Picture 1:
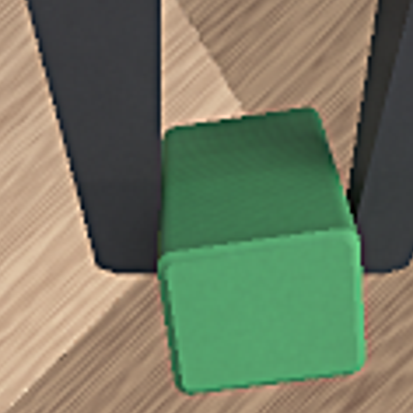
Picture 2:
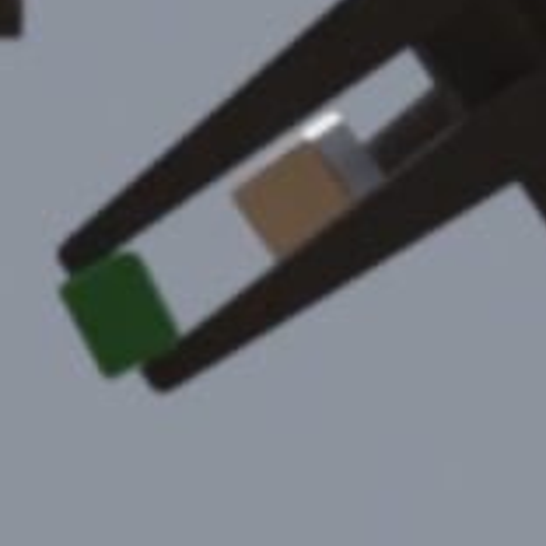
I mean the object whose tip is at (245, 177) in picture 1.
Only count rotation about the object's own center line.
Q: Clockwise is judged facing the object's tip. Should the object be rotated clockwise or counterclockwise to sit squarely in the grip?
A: Counterclockwise

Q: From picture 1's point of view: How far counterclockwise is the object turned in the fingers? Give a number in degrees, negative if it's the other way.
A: 8

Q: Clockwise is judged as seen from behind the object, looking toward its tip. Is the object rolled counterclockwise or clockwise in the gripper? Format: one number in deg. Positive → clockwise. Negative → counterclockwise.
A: -8

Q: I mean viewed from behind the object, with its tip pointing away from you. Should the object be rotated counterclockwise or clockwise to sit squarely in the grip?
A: Clockwise
